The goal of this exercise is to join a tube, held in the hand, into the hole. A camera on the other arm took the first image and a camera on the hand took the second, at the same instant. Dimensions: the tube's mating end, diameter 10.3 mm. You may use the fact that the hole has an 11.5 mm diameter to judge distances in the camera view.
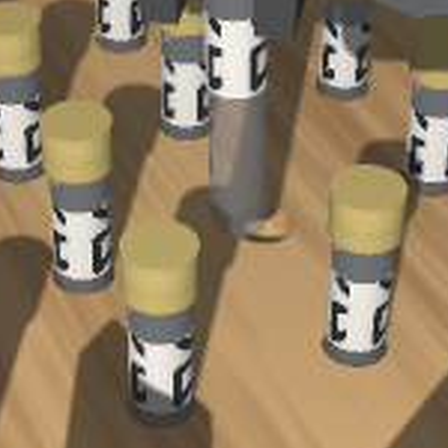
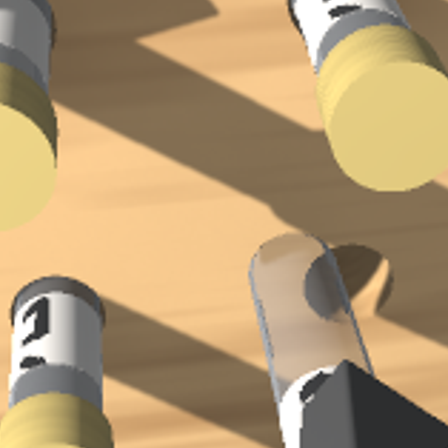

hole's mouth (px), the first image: [263, 224]
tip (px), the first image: [240, 219]
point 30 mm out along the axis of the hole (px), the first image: [268, 92]
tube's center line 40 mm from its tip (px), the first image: [235, 29]
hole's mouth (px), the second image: [348, 284]
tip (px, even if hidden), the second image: [292, 269]
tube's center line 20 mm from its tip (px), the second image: [317, 359]
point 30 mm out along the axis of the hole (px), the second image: [392, 426]
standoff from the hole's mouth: 10 mm
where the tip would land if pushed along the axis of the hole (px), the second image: [281, 228]
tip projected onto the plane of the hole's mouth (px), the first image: [238, 261]
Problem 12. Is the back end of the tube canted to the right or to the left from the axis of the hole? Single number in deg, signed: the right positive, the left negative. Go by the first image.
-2
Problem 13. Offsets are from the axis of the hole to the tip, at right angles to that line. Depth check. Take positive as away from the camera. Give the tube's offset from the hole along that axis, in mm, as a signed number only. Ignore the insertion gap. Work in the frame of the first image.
-11
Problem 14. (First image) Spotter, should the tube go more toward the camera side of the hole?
No
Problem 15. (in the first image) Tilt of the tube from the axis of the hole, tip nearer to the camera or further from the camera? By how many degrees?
further, 1°
